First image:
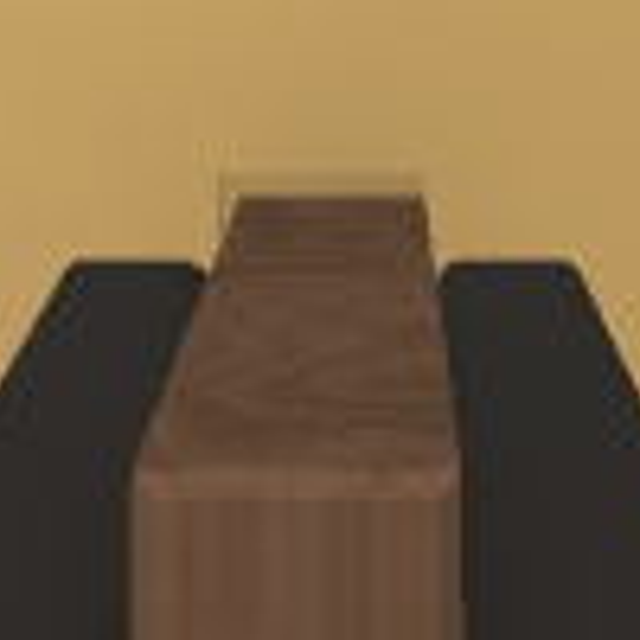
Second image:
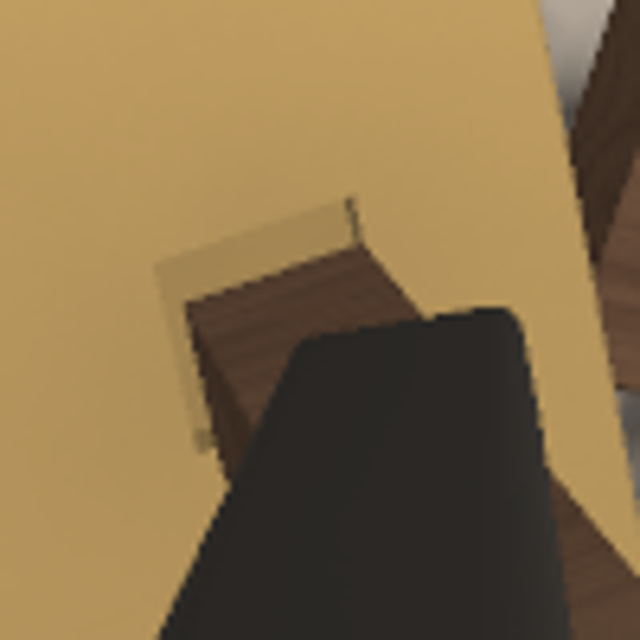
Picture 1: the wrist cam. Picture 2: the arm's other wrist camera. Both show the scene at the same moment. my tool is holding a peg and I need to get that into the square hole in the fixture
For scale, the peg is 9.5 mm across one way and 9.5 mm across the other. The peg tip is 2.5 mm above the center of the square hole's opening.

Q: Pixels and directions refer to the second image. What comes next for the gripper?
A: It's lined up and straight, so guide it straight in.
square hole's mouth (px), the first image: (324, 278)
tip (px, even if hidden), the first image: (332, 288)
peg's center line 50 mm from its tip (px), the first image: (300, 605)
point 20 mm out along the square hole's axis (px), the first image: (313, 362)
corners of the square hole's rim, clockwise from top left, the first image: (221, 171), (426, 171), (427, 386), (219, 386)
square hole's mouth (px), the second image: (275, 324)
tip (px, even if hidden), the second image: (289, 352)
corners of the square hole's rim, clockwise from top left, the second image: (152, 263), (353, 195), (393, 382), (197, 454)
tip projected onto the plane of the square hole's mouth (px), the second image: (276, 333)
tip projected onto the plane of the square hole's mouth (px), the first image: (333, 279)
